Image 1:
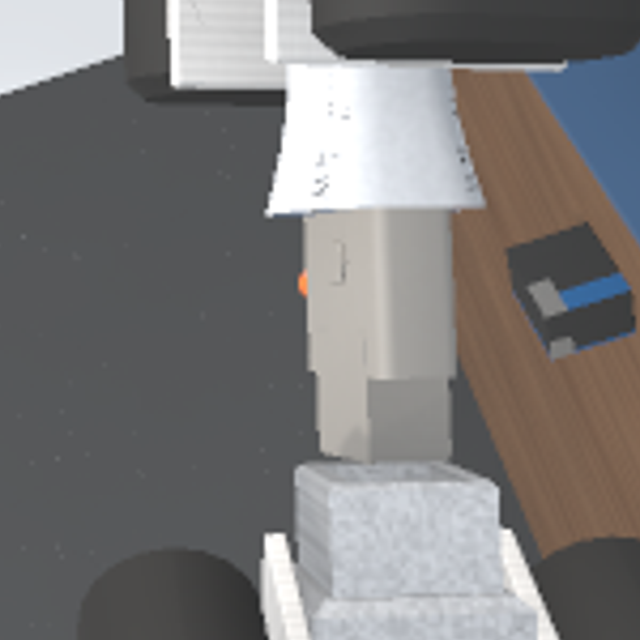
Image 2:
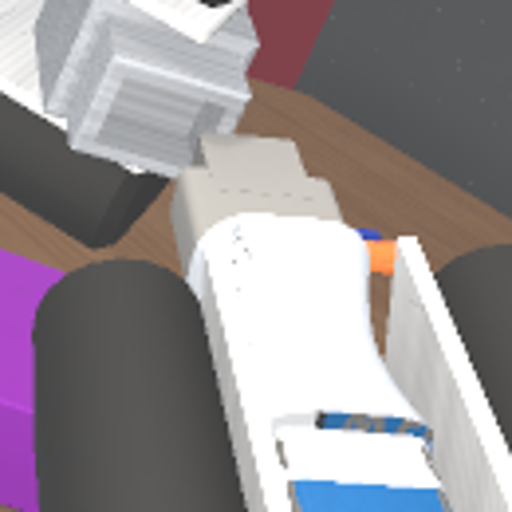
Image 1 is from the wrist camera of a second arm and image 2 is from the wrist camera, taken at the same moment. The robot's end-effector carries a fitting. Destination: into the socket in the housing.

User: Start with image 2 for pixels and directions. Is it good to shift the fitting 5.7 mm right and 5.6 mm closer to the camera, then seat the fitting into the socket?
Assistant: No. That move goes the wrong way. Twist the fitting 12.5 degrees clockwise, as seen from its tail end. Shift the fitting 5.7 mm left and 5.6 mm closer to the camera. Then guide it straight in.

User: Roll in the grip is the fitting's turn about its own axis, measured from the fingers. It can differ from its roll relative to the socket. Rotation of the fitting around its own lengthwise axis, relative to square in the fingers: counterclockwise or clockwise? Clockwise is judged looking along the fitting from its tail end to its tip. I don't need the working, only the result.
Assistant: Clockwise
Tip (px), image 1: [384, 456]
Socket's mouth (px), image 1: [390, 471]
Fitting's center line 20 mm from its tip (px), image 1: [371, 163]
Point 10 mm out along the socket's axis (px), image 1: [383, 313]
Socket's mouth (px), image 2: [160, 124]
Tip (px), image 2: [238, 162]
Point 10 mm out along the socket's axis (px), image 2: [176, 193]
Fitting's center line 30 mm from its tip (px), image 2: [311, 408]
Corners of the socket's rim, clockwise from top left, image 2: [124, 76], [228, 107], [196, 171], [94, 141]
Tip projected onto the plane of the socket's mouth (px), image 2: [238, 161]
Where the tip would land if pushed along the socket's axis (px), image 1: [384, 458]

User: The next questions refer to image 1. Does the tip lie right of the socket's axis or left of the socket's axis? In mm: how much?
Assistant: Left, 0.4 mm
